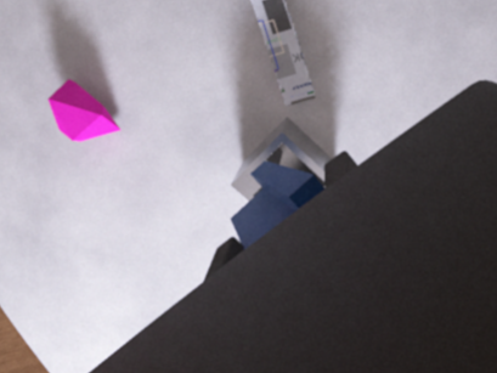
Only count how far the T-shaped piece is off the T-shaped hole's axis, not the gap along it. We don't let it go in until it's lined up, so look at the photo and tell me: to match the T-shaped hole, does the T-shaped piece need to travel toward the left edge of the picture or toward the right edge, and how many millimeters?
Toward the right edge, 7.6 mm
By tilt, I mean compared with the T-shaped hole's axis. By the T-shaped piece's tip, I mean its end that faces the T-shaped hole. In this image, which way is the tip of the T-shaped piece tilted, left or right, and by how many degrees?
Left, 11 degrees
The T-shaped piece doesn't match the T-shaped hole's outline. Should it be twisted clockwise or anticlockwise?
anticlockwise
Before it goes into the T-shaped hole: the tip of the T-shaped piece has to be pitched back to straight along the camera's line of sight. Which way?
Toward the lens
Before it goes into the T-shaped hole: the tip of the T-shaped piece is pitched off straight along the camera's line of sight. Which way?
Away from the lens
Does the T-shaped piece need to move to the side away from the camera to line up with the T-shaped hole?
Yes
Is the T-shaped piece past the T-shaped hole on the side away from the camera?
No
